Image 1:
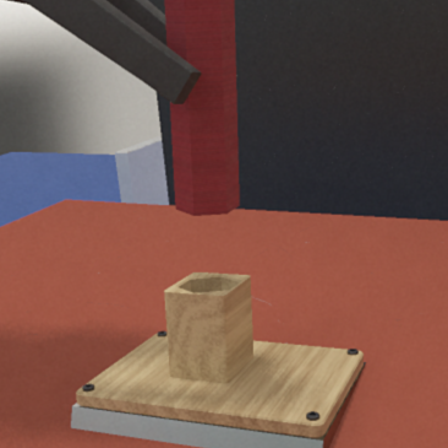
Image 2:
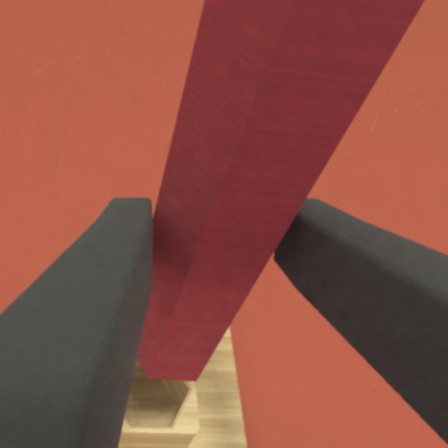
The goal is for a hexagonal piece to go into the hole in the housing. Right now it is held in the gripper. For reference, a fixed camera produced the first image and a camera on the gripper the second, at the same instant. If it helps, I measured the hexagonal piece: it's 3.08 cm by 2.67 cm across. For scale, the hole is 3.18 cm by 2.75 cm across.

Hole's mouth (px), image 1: (208,283)

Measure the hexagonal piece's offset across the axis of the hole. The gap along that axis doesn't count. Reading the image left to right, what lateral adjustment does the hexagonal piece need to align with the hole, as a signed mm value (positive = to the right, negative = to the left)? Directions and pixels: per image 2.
-3 mm

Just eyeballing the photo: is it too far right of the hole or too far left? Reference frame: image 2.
It's too far right.
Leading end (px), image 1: (207,207)
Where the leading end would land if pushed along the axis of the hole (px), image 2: (160,378)
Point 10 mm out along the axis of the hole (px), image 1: (207,263)
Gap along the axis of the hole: 39 mm
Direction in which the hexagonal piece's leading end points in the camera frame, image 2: [-0.10, 0.66, 0.74]

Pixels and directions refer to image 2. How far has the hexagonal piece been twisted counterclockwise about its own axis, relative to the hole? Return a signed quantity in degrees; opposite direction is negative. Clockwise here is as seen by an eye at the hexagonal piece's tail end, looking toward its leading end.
-1

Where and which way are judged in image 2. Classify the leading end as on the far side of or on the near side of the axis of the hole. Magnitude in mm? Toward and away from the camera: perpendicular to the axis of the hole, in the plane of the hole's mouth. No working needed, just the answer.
Far side, 5 mm

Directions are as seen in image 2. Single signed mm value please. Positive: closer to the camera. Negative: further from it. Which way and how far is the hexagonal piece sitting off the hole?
-5
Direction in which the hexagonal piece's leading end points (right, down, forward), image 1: [0.02, 0.95, 0.30]

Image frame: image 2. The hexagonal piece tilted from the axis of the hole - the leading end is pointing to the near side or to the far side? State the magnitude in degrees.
Near side, 4°

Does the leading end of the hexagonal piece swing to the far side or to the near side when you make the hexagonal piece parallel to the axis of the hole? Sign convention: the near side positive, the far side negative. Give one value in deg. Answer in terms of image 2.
-4
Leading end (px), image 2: (170,340)
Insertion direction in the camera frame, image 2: [-0.02, 0.63, 0.78]
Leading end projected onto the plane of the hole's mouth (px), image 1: (211,286)
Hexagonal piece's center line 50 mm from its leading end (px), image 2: (206,252)
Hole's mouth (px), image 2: (149,388)
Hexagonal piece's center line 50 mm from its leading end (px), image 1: (203,102)
